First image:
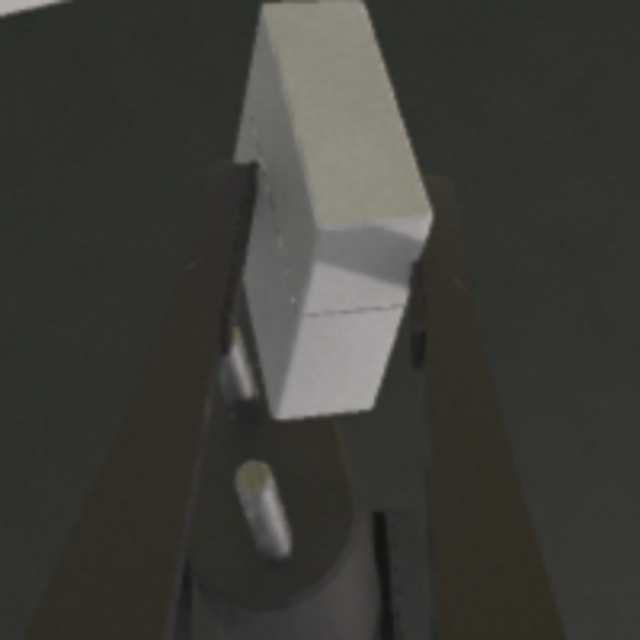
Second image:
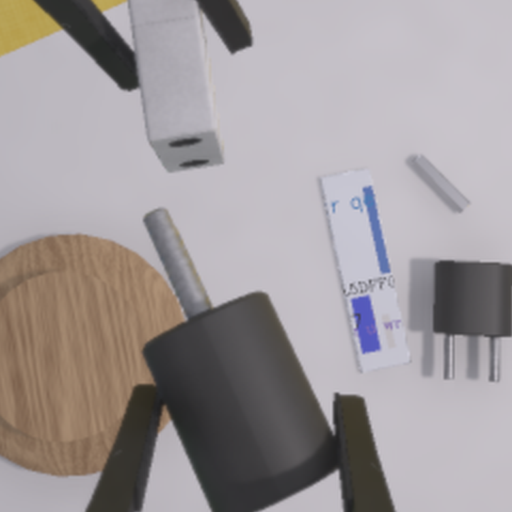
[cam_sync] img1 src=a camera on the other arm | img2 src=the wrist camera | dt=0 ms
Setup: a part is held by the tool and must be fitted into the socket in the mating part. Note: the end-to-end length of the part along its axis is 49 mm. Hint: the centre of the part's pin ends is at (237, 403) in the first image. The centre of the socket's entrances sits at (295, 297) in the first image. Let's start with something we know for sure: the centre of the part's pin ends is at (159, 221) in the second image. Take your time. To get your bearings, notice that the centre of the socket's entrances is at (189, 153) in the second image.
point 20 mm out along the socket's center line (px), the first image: (273, 390)
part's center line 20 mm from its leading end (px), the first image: (262, 482)
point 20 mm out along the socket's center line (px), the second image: (206, 263)
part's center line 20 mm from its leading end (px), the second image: (207, 327)
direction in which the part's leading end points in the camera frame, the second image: [-0.42, -0.89, 0.19]
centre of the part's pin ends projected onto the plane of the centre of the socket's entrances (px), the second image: (149, 153)
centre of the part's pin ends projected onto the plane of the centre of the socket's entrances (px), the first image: (249, 345)

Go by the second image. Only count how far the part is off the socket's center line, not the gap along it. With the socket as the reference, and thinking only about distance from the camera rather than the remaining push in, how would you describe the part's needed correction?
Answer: Further from the camera

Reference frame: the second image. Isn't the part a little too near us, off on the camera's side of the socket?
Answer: Yes

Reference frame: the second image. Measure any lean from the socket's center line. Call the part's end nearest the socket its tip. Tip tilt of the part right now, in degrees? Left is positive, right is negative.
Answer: +16°

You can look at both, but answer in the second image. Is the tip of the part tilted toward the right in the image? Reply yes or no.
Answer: no

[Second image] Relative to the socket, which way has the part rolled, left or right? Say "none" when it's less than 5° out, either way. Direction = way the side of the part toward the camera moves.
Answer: none

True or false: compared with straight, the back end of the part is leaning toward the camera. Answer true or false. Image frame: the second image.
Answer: true
